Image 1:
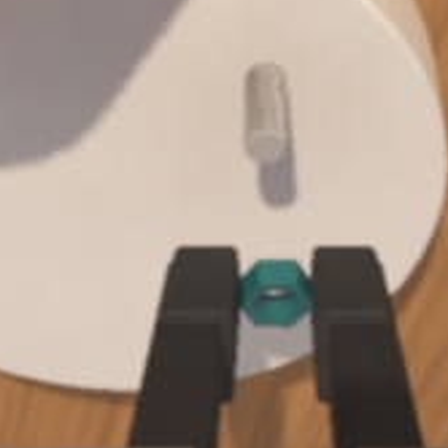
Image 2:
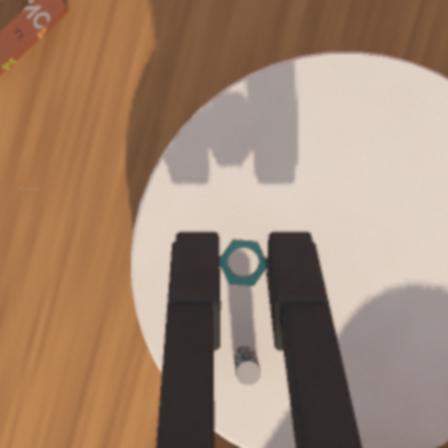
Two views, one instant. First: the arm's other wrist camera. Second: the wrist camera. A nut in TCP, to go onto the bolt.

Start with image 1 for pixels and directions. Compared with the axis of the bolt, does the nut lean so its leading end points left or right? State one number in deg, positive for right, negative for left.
-3
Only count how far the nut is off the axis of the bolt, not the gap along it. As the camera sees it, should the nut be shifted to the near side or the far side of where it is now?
the near side
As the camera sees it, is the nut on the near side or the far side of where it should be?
the far side
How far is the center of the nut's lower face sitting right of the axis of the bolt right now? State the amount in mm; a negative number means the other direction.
1.4
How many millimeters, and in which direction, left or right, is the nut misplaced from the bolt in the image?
1.4 mm, right
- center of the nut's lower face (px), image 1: (274, 279)
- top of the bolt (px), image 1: (265, 148)
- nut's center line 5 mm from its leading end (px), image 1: (276, 305)
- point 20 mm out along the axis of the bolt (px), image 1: (264, 258)
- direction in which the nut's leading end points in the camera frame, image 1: [-0.05, -0.68, 0.73]
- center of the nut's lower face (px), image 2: (243, 261)
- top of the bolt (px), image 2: (248, 373)
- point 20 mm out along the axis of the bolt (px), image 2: (253, 399)
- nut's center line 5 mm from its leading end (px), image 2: (243, 263)
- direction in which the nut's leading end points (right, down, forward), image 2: [0.05, -0.07, 1.00]
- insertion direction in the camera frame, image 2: [0.00, -0.09, 1.00]
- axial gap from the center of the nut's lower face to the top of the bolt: 0.4 mm
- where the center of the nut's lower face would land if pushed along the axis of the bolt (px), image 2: (243, 260)
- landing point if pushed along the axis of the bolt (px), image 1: (274, 276)
